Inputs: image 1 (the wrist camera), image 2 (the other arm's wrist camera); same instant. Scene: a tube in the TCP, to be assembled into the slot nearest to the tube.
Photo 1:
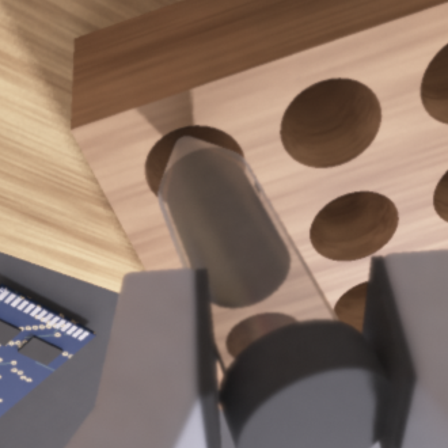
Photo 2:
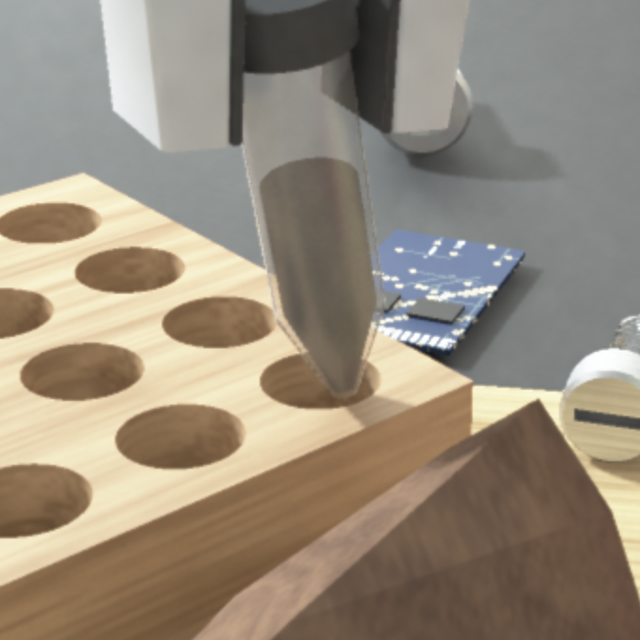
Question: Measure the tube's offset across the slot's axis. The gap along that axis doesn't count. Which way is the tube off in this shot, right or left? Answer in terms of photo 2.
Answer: It's off to the right.
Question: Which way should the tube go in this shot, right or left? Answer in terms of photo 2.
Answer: It should go left.
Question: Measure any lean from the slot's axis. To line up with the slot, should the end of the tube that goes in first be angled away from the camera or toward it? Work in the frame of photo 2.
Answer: toward
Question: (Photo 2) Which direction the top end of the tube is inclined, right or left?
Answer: It is inclined to the left.
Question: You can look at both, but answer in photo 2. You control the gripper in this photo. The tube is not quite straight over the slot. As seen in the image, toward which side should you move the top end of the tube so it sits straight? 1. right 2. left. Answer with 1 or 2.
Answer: 1
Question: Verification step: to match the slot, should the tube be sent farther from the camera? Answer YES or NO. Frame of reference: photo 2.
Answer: YES
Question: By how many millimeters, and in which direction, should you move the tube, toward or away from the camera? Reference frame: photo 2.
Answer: 4.4 mm away from the camera
